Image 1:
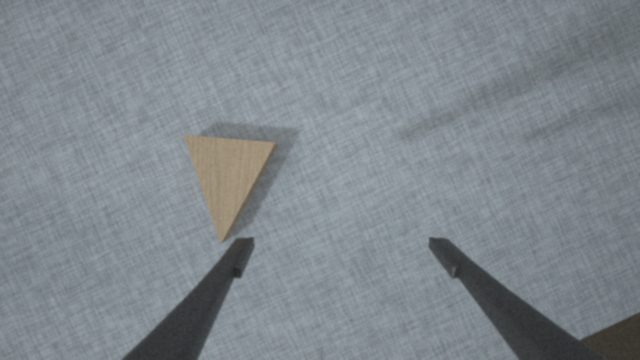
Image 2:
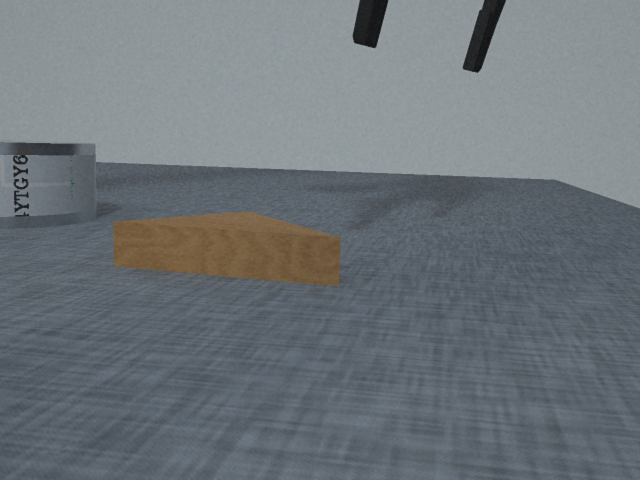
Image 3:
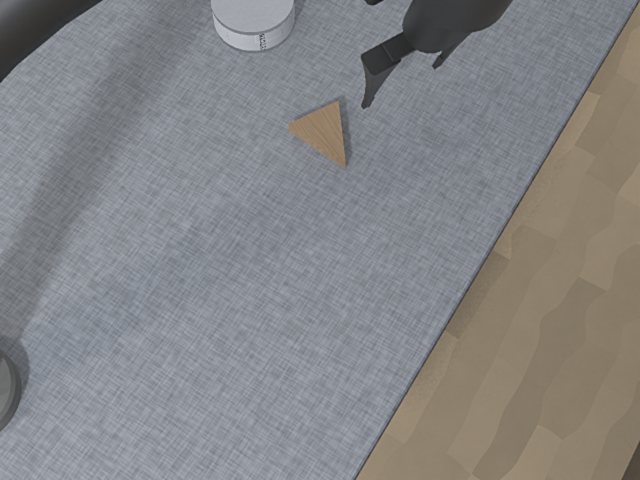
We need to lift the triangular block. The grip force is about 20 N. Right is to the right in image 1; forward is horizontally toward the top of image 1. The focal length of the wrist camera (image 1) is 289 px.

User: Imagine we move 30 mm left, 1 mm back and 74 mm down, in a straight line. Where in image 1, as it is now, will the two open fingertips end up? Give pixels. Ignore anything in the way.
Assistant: (234, 220) and (342, 220)

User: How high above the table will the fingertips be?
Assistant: -5 mm

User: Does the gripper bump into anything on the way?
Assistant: Yes.
